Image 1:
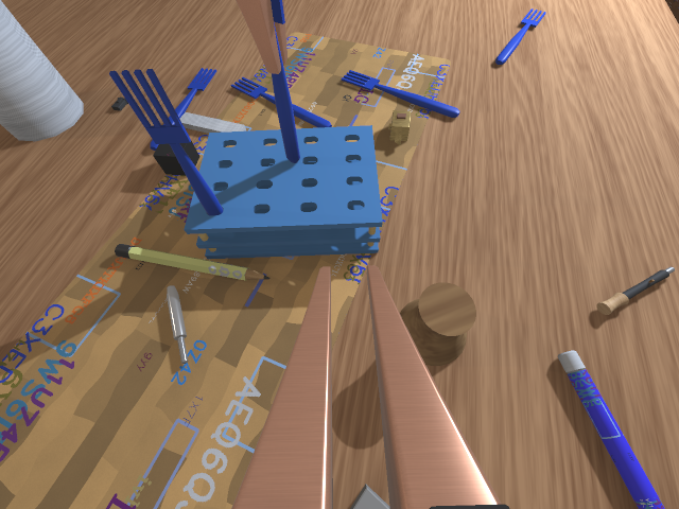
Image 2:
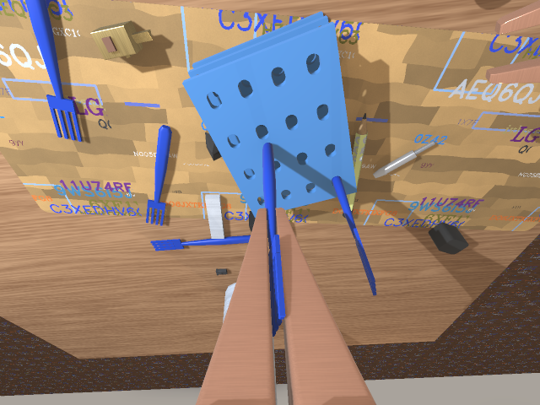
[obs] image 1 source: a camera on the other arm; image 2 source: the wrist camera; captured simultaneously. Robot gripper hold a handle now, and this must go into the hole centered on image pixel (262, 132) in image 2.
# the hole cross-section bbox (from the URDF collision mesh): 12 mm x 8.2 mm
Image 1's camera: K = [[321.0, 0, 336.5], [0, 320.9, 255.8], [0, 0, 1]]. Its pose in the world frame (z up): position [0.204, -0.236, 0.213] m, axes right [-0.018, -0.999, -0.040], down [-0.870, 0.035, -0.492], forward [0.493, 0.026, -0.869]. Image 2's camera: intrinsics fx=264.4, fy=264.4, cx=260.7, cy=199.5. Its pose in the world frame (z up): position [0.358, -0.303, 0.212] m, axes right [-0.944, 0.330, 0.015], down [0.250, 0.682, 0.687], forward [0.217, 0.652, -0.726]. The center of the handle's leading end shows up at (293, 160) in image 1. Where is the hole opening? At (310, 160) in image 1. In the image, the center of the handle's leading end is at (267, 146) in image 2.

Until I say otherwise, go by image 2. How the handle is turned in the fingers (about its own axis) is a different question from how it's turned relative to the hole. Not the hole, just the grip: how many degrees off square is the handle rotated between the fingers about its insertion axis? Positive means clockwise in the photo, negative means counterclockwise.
11°
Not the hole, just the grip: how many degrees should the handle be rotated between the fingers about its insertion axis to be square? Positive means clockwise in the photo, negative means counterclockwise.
-11°
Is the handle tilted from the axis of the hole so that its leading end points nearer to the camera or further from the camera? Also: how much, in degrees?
further, 1°
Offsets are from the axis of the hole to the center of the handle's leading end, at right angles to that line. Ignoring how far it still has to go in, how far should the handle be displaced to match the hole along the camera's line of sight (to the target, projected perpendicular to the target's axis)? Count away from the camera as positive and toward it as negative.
-12 mm
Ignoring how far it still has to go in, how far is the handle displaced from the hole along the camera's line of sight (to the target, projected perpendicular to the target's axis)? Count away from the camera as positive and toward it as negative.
+12 mm
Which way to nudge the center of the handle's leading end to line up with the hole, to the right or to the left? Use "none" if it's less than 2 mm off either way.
left
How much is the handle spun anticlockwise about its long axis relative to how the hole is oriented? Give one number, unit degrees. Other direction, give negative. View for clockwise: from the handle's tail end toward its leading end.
-30
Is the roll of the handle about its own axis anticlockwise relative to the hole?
no
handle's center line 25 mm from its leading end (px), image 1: (289, 133)
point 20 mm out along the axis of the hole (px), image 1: (306, 138)
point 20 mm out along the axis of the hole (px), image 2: (262, 147)
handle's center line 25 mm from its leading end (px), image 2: (268, 165)
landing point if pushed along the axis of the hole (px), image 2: (267, 146)
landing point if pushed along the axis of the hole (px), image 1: (293, 161)
